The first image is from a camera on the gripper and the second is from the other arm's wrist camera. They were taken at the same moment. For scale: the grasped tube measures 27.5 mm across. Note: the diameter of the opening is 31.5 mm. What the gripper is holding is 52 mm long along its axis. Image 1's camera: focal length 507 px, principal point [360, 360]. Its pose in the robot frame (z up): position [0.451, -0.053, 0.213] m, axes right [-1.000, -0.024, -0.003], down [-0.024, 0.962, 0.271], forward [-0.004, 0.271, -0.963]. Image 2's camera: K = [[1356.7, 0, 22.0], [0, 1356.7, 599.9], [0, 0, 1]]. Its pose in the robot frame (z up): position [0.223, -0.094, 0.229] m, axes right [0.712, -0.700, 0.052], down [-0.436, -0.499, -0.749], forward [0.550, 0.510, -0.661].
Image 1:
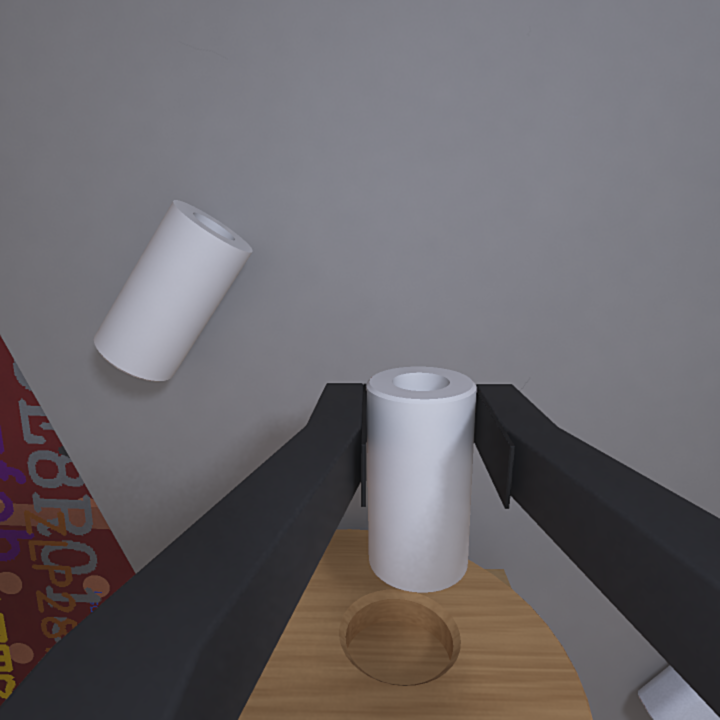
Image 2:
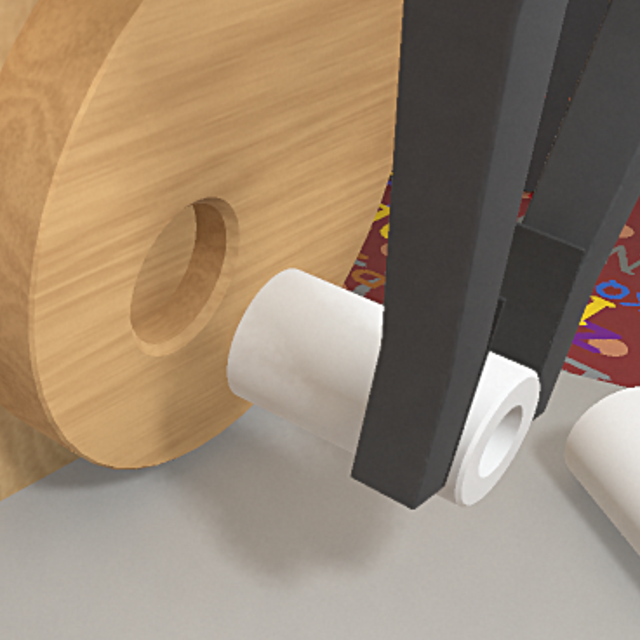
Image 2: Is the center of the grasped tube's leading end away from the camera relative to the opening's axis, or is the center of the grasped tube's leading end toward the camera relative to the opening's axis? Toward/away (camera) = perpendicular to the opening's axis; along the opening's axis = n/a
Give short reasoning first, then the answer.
Image 2: leading end at [268, 334], opening at [186, 278]
Image 1: leading end at [417, 557], opening at [399, 632]
Let g be the gap along the axis, d the offset away from image 2's camera, and s the offset downward in image 2
s ≈ 2.5 mm
In image 2 it looks 19.9 mm out along the axis: 0.85 g + 0.53 d = 19.9
In image 1 it looks 4.0 mm across the axis (right is positive): -0.89 d + 0.45 s = 4.0
Solving: g = 25.4 mm, d = -3.2 mm
Final answer: toward
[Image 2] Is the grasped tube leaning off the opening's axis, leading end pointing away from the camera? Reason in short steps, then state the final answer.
If it were straight, the grasped tube would be seen about 62° from end-on
It's seen about 64° from end-on
Its rear end leans 64 - 62 = 2° away from the camera, so its leading end points toward the camera
Final answer: no
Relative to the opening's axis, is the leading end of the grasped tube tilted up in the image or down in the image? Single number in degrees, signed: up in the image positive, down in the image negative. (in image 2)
-2
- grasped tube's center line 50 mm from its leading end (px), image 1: [420, 388]
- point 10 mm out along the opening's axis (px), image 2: [222, 297]
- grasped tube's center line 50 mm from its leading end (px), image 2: [491, 437]
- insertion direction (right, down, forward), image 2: [-0.70, -0.50, 0.51]
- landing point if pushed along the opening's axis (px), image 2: [173, 286]
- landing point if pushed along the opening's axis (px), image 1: [413, 631]
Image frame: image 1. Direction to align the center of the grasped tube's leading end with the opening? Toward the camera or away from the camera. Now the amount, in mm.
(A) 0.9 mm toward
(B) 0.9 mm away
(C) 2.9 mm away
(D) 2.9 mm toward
A
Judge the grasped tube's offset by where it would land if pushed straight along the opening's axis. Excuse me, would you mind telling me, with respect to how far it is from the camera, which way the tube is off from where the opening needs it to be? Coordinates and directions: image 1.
Too far from the camera
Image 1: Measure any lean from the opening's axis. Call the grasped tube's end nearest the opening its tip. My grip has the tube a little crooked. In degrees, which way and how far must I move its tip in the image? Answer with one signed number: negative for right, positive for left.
2°
